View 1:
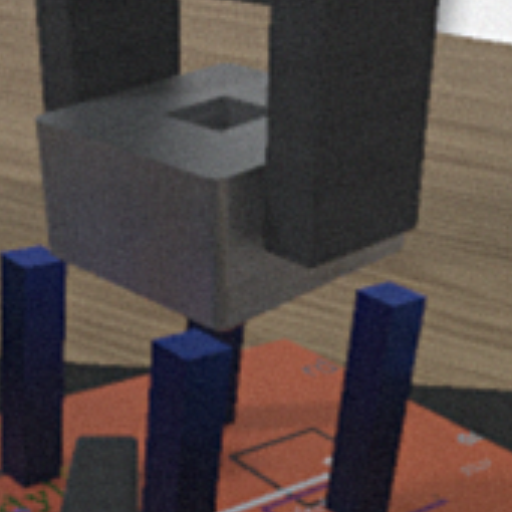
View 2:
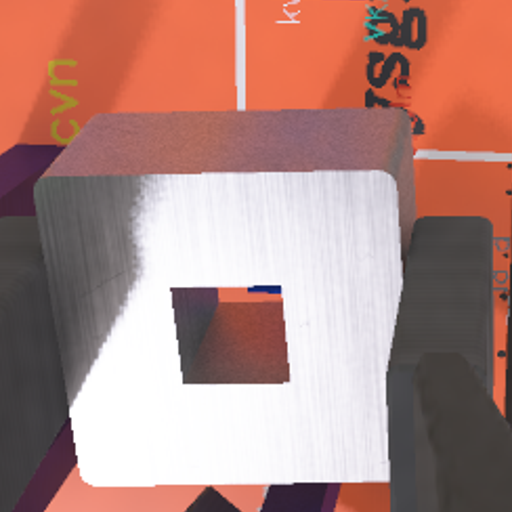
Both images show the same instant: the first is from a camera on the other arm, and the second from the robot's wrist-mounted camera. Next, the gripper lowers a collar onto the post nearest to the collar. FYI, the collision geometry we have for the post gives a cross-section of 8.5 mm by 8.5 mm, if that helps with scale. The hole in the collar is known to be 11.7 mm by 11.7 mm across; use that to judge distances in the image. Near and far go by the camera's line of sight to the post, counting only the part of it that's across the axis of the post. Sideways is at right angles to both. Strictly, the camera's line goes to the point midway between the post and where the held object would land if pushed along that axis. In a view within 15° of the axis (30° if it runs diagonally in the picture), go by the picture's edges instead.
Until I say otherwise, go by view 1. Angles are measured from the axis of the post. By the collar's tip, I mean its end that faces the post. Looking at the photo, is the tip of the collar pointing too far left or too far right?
It's pointing too far right.
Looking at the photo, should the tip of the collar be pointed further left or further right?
It should be pointed further left.
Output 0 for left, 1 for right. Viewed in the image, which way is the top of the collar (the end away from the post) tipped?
0
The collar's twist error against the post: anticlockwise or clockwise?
The twist error is anticlockwise.
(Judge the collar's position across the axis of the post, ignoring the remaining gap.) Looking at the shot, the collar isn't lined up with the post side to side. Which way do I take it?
Left
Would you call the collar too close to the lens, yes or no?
No
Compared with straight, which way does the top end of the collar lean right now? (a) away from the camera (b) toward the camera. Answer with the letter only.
b
